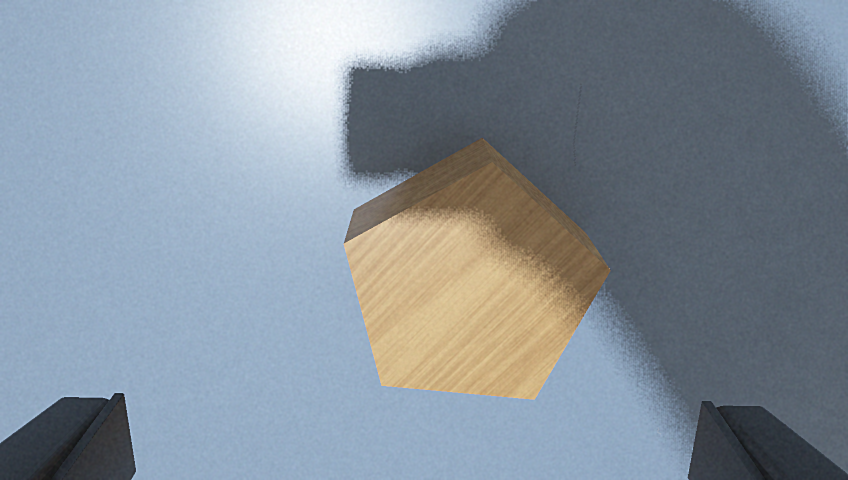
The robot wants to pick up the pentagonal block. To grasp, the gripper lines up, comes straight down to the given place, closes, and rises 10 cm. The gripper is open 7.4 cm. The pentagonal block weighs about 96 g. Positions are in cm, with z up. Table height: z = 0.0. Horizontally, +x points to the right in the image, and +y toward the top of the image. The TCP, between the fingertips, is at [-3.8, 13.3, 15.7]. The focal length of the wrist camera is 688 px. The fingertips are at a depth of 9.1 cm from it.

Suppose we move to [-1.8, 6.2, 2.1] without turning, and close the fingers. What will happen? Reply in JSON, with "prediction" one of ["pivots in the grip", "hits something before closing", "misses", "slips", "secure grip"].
{"prediction": "secure grip"}
